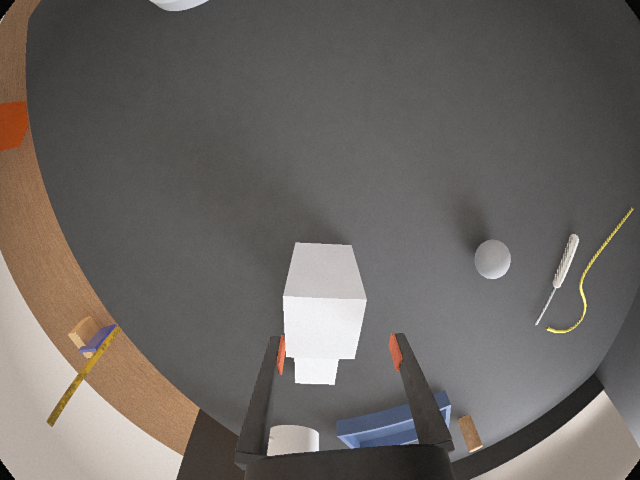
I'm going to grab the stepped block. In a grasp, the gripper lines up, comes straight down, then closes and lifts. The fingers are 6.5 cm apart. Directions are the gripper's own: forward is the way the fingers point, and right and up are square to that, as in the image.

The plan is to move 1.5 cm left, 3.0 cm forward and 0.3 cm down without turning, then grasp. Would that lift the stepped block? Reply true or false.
true

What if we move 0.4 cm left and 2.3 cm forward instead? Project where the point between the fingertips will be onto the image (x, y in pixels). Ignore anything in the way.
[330, 318]
